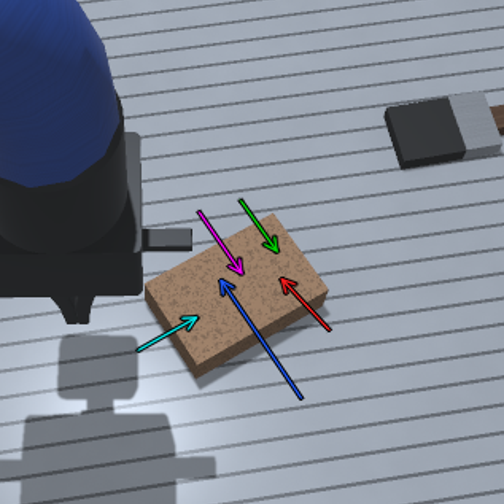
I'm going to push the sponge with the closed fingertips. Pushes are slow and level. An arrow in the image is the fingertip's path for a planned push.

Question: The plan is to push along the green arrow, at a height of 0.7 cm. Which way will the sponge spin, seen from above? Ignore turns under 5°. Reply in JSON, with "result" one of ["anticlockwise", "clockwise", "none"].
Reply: {"result": "clockwise"}

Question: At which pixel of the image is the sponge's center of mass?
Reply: (235, 295)

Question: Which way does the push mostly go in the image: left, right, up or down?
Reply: down

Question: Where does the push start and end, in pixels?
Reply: From (240, 200) to (276, 251)
